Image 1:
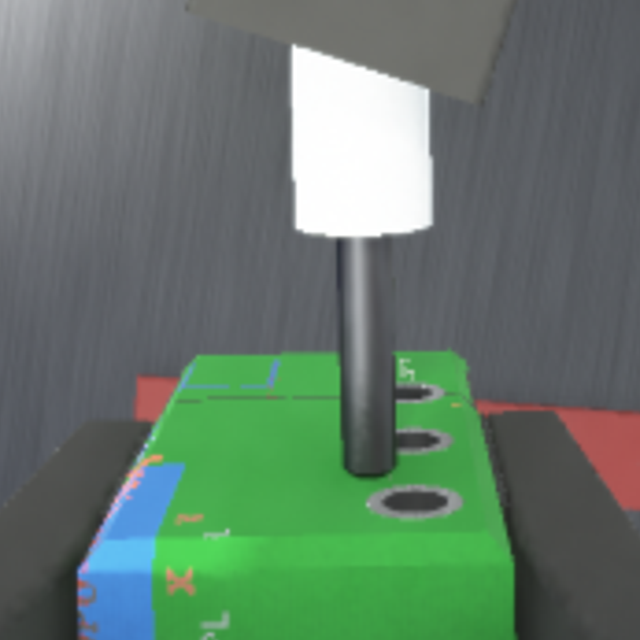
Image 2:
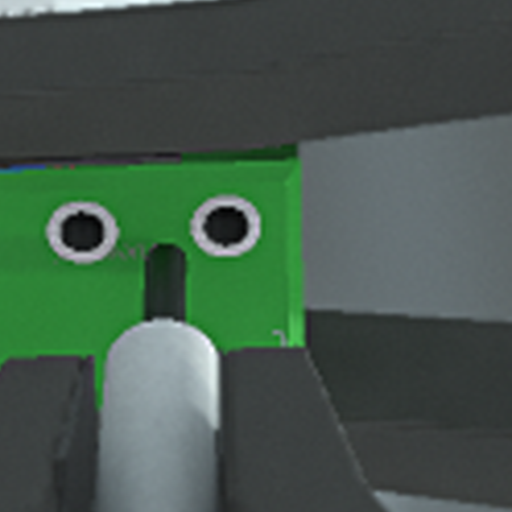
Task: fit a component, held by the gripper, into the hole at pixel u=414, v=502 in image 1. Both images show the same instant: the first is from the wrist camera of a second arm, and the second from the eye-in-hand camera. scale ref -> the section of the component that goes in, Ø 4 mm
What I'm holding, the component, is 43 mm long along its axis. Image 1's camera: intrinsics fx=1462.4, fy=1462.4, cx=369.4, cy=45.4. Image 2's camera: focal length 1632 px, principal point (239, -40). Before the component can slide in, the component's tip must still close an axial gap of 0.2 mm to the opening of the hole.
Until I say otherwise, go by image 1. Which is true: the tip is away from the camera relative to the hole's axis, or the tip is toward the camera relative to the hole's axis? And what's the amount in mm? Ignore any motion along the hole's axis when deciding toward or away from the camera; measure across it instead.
away, 5.9 mm
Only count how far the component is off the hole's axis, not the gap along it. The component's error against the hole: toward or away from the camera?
Away
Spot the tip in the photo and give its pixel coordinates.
(369, 472)
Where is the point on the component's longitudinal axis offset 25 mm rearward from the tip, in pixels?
(361, 126)
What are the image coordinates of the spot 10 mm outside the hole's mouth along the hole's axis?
(411, 356)
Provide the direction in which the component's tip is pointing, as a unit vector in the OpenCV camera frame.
[0.02, 1.00, 0.03]
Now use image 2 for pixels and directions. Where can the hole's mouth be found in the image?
(226, 226)
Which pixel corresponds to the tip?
(166, 257)
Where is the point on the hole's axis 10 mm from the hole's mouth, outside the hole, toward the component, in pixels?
(228, 283)
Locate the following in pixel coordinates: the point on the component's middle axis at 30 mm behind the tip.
(159, 458)
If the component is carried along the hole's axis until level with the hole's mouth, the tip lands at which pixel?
(166, 256)
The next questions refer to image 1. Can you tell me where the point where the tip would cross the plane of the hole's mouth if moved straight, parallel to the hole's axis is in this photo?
(369, 474)
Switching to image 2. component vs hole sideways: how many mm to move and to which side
5.7 mm, right
